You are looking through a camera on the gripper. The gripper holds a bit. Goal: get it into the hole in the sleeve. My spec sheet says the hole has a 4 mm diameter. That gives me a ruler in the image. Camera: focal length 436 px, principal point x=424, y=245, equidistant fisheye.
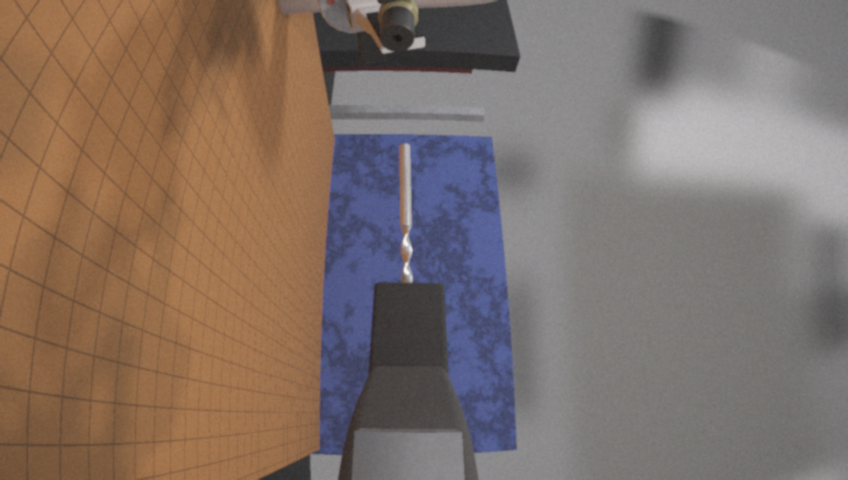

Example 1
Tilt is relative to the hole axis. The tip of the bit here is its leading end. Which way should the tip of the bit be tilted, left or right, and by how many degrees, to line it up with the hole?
Right, 2 degrees
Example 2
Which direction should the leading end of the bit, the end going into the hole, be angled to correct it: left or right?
right
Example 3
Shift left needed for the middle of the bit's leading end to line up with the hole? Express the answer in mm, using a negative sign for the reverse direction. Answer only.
3.6
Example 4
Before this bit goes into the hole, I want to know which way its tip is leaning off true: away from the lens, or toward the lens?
Toward the lens
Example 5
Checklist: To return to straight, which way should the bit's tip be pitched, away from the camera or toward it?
The tip should be pitched 19° away from the camera.
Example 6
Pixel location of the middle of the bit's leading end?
x=404, y=145
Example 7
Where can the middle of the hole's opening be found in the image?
x=397, y=38
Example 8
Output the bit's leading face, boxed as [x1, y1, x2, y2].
[399, 143, 409, 147]
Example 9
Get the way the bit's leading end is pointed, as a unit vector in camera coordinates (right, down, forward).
[-0.03, -0.98, 0.18]
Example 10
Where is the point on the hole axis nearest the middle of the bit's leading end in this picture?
x=392, y=145
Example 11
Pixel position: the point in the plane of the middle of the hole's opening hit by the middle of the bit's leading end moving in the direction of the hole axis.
x=406, y=38
